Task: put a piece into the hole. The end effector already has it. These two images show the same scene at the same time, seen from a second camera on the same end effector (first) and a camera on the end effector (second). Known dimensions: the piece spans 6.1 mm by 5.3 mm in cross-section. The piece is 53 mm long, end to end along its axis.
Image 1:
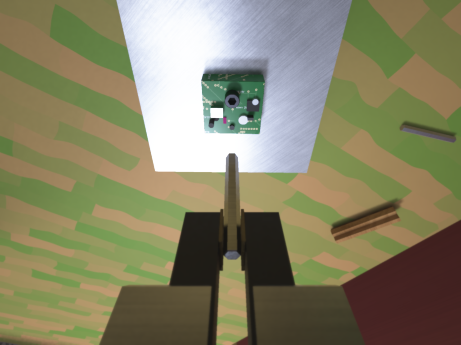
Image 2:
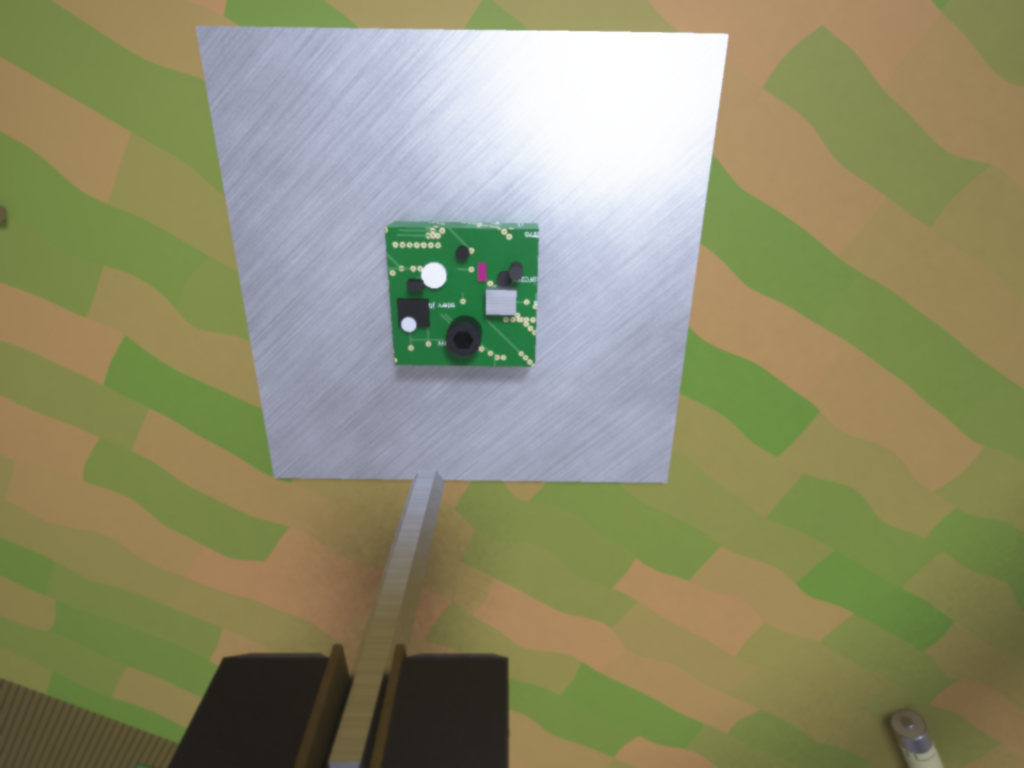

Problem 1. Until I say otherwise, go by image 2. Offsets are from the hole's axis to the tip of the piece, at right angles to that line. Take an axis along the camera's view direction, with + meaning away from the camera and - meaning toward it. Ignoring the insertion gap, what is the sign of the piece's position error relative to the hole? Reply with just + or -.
+
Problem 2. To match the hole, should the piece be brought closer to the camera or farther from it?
Closer
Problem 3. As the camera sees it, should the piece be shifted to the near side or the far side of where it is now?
the near side
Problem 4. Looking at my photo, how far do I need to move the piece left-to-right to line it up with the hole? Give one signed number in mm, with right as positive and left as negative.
-1 mm
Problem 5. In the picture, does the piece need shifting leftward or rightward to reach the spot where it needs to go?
It needs shifting leftward.
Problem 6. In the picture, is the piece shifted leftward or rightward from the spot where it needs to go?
It's shifted rightward.
